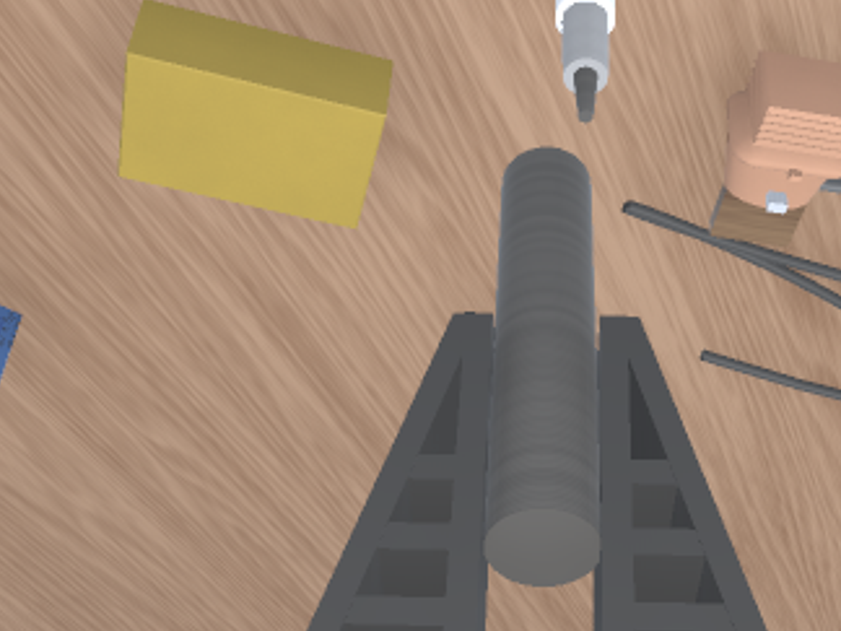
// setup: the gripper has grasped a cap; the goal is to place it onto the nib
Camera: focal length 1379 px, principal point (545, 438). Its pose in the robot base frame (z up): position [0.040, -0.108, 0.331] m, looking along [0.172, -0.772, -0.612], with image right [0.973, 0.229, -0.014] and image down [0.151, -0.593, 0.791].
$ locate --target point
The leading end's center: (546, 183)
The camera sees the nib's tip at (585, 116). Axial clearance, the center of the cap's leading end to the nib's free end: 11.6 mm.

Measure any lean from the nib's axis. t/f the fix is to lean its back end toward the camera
false
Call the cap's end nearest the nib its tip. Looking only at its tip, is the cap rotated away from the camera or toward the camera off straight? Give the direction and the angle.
Away from the camera, 8°
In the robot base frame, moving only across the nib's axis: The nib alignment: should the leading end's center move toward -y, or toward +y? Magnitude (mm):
+y, 1 mm
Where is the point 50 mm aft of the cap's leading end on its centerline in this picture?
(543, 512)
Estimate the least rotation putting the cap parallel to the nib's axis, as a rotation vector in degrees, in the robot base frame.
[8, 1, 0]
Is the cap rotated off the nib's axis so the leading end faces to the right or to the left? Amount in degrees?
left, 1 degree
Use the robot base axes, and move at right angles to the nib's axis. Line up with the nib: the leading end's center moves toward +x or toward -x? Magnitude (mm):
+x, 4 mm
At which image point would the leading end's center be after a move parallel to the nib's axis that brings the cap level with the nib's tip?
(547, 117)
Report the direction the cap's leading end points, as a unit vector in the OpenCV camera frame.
[0.01, -0.70, 0.71]
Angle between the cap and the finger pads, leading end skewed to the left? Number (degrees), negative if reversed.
1
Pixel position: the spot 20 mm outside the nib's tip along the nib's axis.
(586, 236)
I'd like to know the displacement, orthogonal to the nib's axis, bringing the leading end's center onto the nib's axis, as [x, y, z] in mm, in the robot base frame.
[4.3, 1.1, 0.0]
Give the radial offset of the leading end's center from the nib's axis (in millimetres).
4 mm
